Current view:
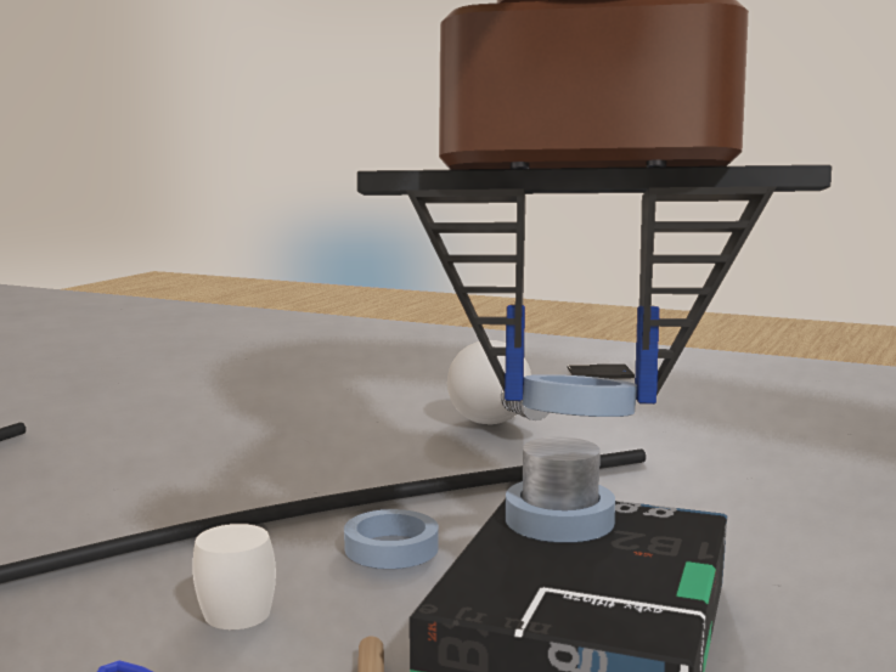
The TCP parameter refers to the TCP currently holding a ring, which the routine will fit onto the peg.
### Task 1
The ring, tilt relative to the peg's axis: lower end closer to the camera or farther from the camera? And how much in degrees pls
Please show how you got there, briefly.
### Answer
If it were straight, the ring would be seen about 74° from end-on
It's seen about 83° from end-on
Its upper end leans 83 - 74 = 9° farther from the camera, so its lower end points closer to the camera
Answer: 9 degrees closer
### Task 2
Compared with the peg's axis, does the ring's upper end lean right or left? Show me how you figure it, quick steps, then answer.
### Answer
Lower end at [577, 408]
10 mm back along its center line: [580, 373]
If it were straight, that would be at [578, 373]
The difference has a component of 1.8 px right
At about 3.71 px/mm, that's 1.8 / 3.71 = 0.5 mm
Its upper end leans asin(0.5 / 10) = 3° that way, so its lower end points left
Answer: Right
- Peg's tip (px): [561, 448]
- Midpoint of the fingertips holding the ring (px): [578, 400]
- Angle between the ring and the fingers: 3 degrees
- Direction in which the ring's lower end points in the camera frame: [-0.06, 0.99, 0.13]
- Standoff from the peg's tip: 11.6 mm
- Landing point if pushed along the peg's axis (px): [576, 448]
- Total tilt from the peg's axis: 10 degrees
